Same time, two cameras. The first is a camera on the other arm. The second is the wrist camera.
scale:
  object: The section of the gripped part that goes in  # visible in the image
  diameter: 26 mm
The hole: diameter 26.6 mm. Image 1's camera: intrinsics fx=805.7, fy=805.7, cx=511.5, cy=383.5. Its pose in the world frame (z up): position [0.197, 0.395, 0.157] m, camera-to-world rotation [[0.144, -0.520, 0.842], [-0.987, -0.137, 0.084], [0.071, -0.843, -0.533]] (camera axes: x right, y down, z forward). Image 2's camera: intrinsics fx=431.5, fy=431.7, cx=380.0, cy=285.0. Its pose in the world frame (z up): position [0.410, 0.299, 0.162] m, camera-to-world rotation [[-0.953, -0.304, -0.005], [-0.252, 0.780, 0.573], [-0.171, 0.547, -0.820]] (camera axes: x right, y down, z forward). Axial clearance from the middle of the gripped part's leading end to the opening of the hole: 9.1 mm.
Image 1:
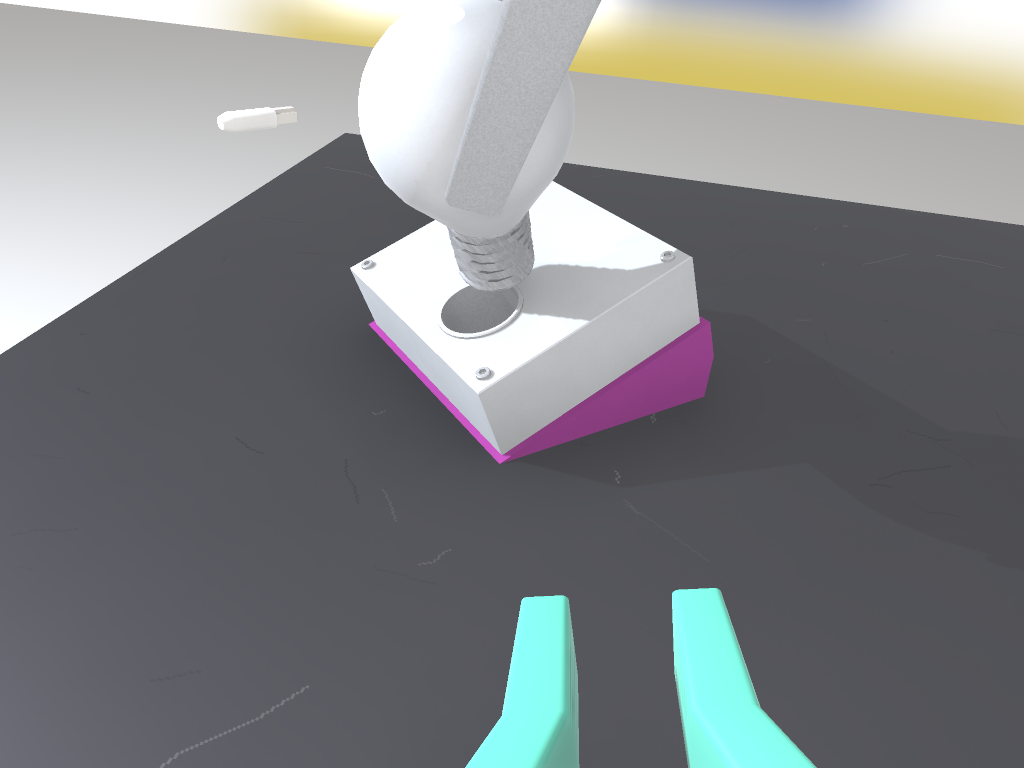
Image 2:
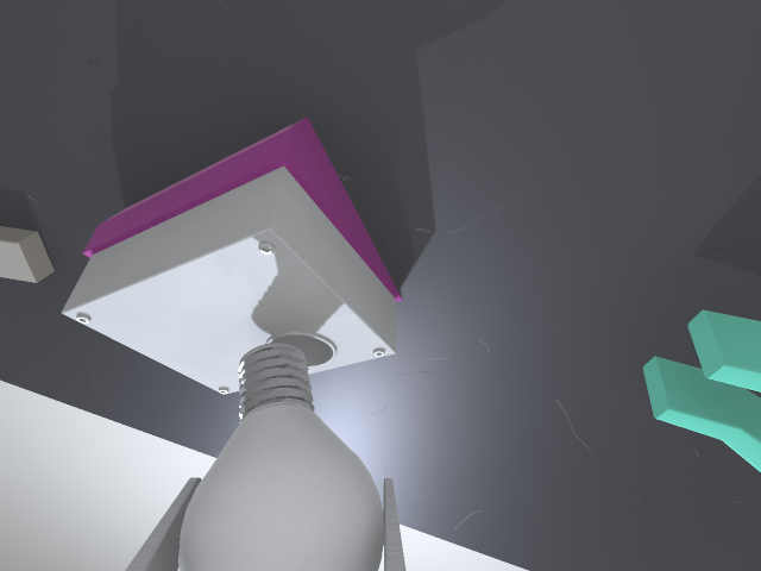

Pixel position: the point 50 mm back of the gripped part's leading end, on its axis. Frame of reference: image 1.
[472, 142]
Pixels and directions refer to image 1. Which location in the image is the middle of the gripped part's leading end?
[496, 263]
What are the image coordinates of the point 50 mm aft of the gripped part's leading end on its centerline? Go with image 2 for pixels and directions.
[284, 496]
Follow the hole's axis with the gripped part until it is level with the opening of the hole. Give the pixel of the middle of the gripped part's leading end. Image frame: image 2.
[277, 340]
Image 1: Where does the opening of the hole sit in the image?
[479, 306]
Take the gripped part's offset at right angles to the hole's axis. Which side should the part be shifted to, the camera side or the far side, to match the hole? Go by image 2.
The far side, 6.7 mm.
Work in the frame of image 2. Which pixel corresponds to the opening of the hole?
[301, 351]
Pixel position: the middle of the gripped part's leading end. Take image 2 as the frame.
[273, 361]
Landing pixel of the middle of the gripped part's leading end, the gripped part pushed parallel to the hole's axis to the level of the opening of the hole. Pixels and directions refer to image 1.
[503, 284]
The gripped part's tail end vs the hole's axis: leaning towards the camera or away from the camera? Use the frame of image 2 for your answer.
Towards
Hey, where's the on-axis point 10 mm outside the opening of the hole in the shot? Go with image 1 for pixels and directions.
[471, 282]
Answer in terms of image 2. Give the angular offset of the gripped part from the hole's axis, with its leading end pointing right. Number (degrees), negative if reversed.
-12
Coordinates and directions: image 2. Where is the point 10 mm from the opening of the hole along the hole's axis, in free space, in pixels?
[298, 374]
